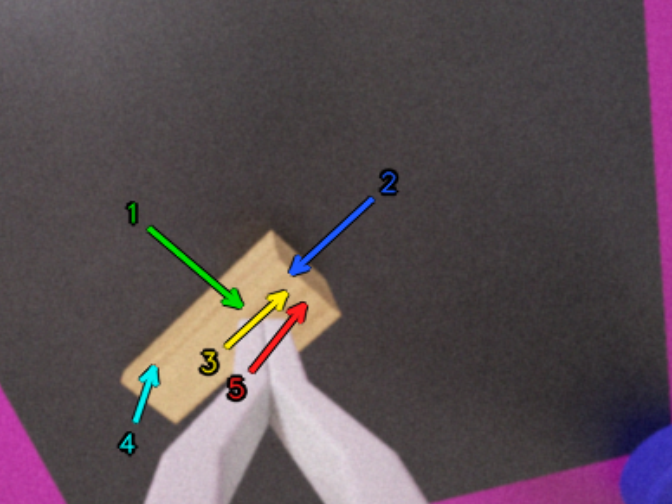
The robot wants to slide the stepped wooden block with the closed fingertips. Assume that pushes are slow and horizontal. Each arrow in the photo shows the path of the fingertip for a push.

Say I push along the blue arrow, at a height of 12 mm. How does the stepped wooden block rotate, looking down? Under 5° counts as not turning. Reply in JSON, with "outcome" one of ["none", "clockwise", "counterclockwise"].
{"outcome": "none"}
